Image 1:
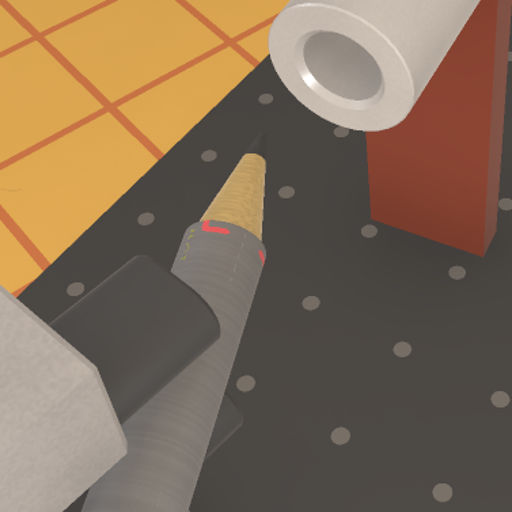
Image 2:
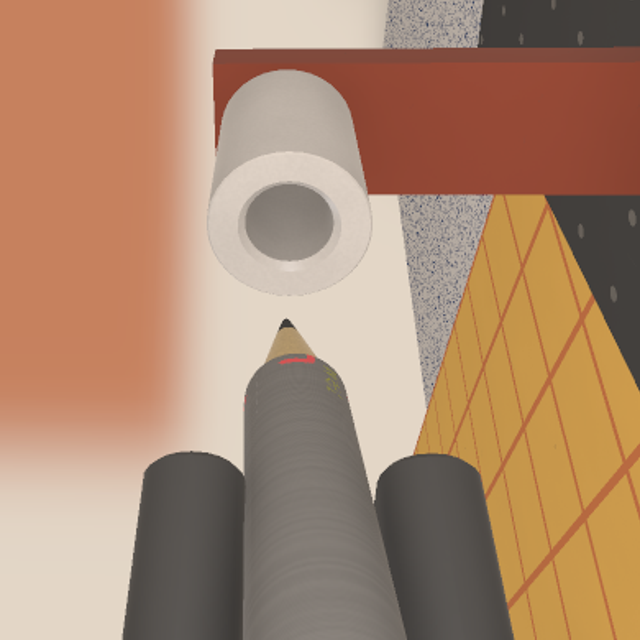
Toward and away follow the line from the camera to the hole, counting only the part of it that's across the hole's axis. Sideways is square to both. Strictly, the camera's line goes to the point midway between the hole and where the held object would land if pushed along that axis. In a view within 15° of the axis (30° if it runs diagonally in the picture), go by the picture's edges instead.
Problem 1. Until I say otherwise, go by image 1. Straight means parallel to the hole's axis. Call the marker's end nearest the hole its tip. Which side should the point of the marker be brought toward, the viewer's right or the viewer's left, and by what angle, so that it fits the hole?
The viewer's right, 14°
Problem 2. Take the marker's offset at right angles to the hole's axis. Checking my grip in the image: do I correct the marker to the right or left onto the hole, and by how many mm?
Right, 4.6 mm
